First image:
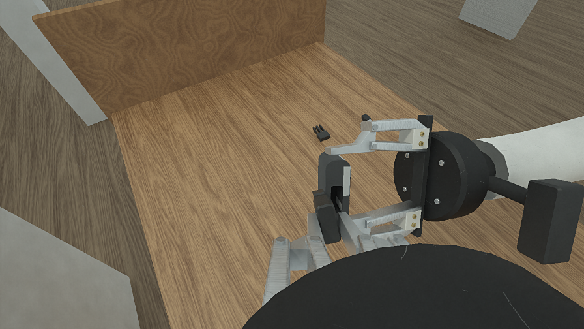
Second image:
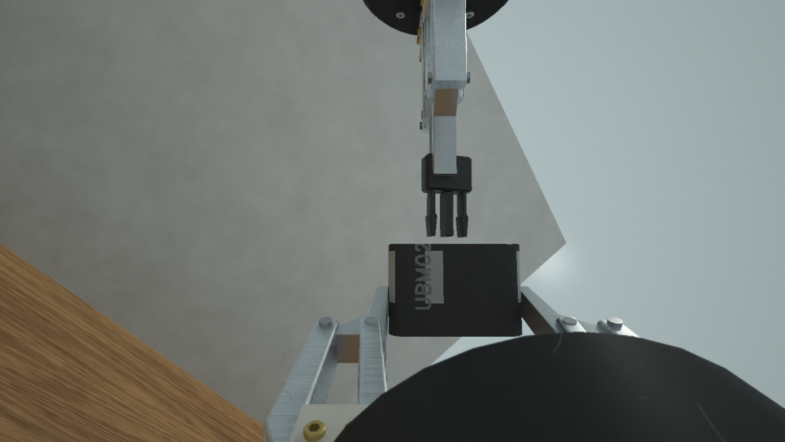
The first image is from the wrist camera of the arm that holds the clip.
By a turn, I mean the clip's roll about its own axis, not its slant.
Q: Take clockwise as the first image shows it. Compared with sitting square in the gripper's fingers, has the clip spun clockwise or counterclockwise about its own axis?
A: counterclockwise
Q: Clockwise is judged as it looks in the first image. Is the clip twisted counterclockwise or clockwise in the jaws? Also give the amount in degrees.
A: 13° counterclockwise
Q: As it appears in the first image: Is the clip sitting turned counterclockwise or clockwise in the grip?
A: counterclockwise
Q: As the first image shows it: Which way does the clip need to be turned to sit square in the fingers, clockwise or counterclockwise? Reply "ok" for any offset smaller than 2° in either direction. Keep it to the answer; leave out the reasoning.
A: clockwise
